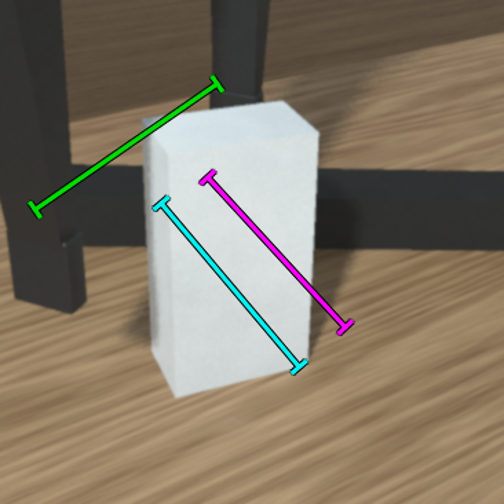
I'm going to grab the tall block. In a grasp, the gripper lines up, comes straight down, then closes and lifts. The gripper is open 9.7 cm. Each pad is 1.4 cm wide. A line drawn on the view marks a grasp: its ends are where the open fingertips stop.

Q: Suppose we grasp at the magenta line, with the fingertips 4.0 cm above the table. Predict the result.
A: It's held firmly, and lifts cleanly.
